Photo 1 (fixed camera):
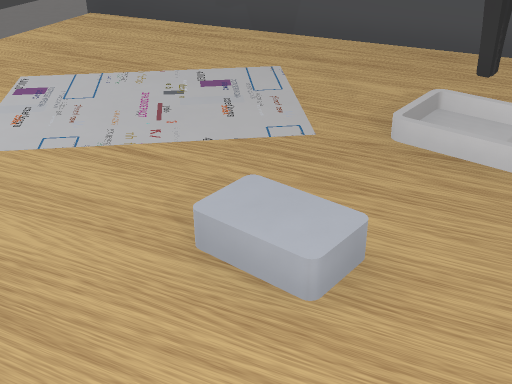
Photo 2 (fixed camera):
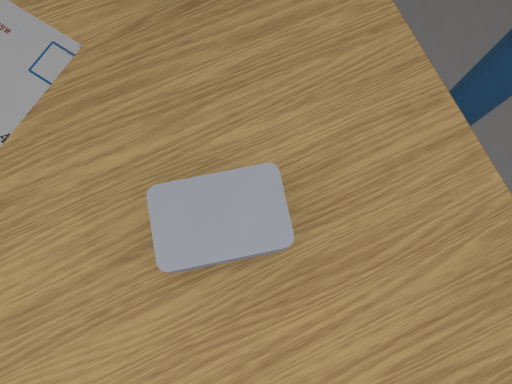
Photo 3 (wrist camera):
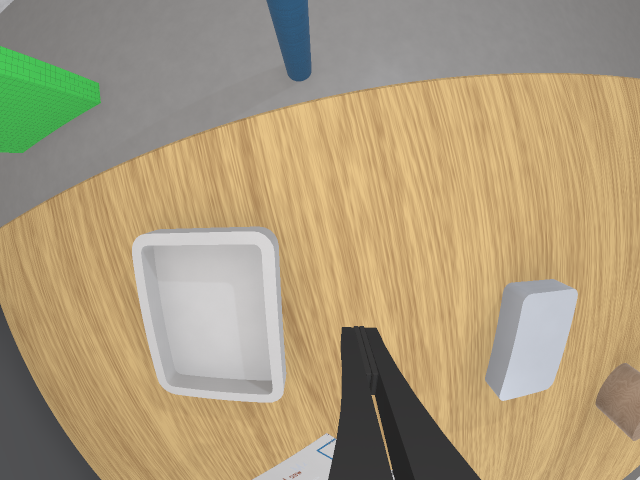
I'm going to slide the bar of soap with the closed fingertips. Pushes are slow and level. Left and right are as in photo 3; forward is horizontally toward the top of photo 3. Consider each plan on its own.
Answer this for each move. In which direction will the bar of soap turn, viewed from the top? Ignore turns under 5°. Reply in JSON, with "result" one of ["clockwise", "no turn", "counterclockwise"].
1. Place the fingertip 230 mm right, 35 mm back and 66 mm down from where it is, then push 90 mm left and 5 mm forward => {"result": "counterclockwise"}
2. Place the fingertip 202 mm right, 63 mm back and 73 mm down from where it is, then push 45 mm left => {"result": "clockwise"}
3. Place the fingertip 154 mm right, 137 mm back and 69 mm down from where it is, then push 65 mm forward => {"result": "no turn"}
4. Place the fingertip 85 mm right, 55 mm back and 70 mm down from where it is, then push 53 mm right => {"result": "no turn"}
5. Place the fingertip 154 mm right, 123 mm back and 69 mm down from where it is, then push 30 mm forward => {"result": "no turn"}
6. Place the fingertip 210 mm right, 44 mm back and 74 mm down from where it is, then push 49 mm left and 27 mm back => {"result": "clockwise"}
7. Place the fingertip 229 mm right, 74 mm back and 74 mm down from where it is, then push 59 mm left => {"result": "clockwise"}
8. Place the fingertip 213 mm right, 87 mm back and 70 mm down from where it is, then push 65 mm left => {"result": "clockwise"}
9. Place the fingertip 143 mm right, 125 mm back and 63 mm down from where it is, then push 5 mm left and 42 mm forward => {"result": "clockwise"}
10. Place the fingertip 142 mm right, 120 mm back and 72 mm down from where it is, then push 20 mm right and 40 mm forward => {"result": "counterclockwise"}
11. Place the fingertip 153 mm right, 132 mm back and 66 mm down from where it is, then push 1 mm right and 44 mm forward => {"result": "no turn"}
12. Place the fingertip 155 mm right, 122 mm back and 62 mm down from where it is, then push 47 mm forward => {"result": "no turn"}
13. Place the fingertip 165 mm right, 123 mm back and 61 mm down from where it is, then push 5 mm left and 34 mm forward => {"result": "no turn"}
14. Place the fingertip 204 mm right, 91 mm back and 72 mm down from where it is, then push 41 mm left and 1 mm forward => {"result": "clockwise"}
